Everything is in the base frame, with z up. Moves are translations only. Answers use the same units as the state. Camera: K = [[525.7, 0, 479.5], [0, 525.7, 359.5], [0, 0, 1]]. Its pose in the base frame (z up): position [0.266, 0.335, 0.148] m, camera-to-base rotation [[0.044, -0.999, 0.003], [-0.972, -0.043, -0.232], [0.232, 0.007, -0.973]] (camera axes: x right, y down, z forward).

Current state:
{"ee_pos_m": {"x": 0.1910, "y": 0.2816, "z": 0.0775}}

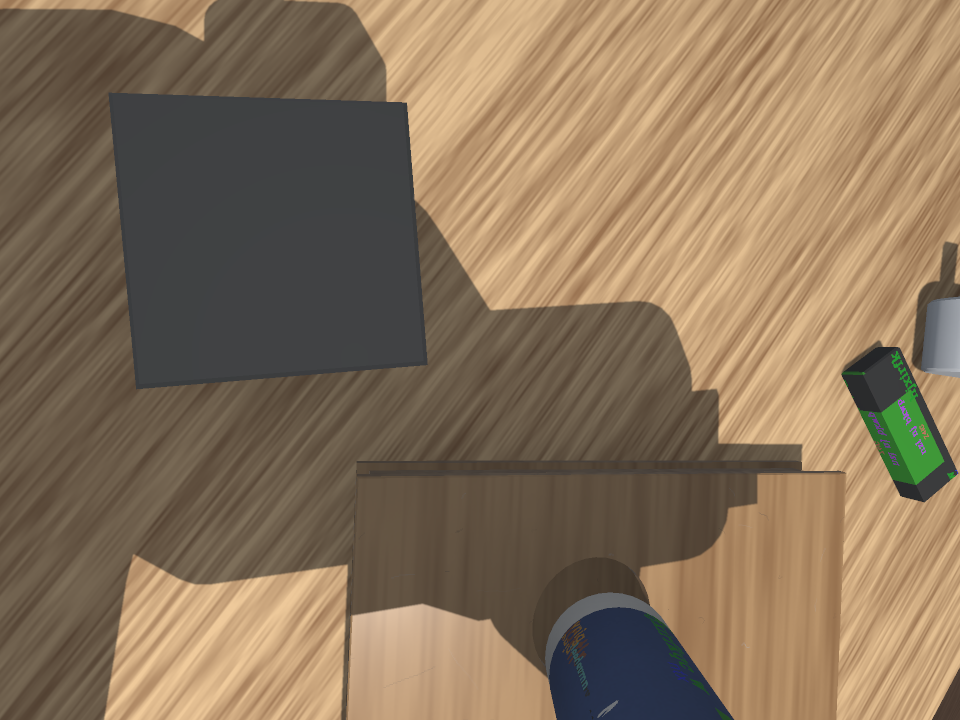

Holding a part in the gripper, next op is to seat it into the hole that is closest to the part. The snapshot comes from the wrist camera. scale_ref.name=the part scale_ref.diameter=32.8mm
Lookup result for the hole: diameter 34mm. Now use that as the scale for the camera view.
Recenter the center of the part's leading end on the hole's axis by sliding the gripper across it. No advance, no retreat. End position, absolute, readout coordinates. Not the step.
{"x": 0.1963, "y": 0.2832, "z": 0.0775}
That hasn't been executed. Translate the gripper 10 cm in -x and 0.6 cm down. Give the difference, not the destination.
{"x": -0.1000, "y": 0.0000, "z": -0.0060}
